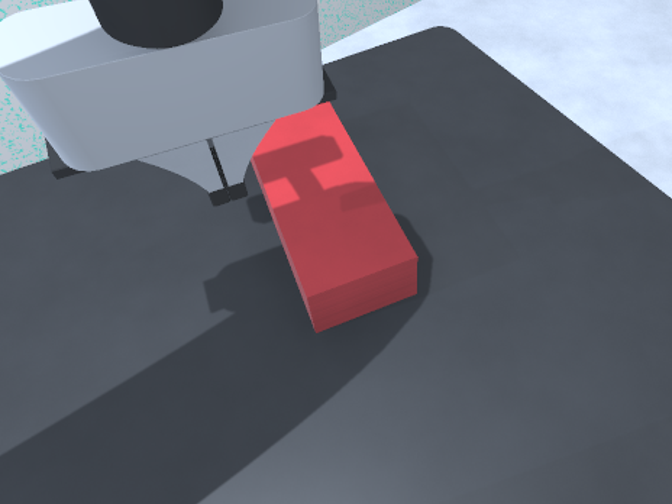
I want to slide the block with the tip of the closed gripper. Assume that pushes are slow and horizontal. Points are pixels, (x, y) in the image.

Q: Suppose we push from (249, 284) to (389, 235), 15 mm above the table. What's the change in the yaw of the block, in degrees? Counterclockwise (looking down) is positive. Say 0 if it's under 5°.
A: 41
